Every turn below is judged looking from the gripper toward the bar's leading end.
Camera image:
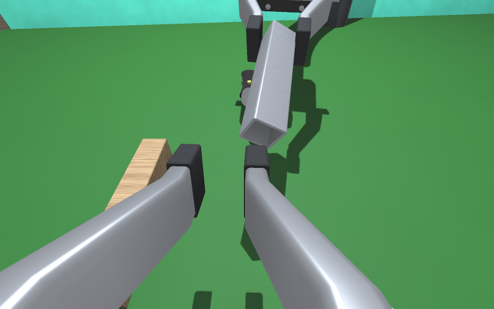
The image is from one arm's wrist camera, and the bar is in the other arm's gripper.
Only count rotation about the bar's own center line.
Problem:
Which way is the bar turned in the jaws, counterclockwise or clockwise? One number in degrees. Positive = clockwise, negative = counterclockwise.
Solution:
-28
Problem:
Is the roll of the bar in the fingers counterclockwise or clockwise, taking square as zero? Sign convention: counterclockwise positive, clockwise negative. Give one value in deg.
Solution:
28
